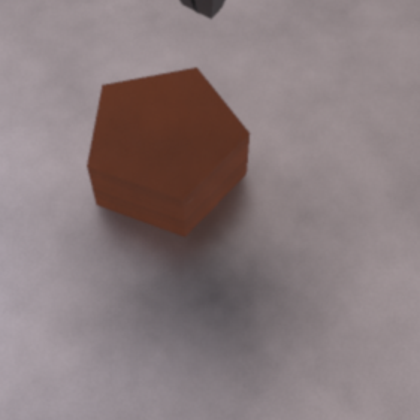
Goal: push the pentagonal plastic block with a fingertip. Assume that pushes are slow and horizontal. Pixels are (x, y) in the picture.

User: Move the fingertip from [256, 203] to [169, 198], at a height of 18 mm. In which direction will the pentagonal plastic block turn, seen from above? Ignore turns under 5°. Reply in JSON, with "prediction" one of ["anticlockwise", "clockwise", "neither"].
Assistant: {"prediction": "clockwise"}
